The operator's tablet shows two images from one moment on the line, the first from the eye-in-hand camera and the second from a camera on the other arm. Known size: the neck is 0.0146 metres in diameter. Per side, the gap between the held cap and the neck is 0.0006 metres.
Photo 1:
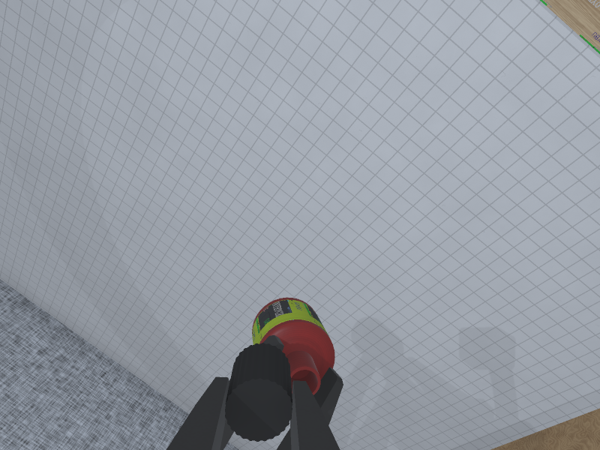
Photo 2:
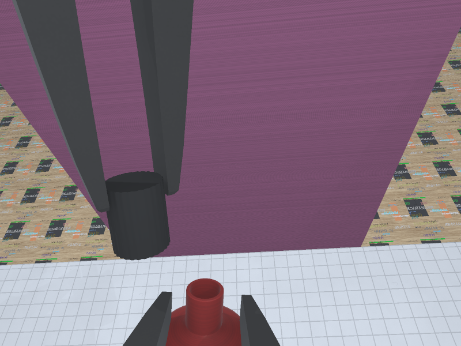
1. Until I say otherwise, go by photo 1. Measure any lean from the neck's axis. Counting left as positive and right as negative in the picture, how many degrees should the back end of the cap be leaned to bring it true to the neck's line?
-6°
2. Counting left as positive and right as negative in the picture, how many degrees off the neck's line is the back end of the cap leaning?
6°
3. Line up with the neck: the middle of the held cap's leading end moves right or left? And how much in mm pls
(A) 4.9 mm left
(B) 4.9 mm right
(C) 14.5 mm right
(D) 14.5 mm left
C
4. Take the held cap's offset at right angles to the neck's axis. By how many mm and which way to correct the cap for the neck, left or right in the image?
14.5 mm right
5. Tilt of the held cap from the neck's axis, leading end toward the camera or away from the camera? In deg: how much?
2° away
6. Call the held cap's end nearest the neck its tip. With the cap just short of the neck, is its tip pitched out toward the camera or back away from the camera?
Back away from the camera
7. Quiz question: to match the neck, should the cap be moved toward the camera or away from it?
Away from it
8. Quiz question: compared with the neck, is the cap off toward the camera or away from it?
Toward it
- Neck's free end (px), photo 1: (303, 383)
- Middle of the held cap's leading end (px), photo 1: (261, 370)
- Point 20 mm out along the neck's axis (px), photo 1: (313, 411)
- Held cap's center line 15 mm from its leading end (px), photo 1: (260, 391)
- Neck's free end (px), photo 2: (205, 288)
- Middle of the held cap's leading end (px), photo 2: (142, 244)
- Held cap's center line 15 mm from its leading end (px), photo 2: (137, 208)
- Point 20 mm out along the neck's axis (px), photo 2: (207, 242)
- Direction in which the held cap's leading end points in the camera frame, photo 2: [0.04, 0.94, 0.33]
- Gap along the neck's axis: 16.7 mm
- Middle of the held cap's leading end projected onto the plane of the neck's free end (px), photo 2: (143, 282)
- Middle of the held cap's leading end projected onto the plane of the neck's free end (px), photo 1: (258, 349)
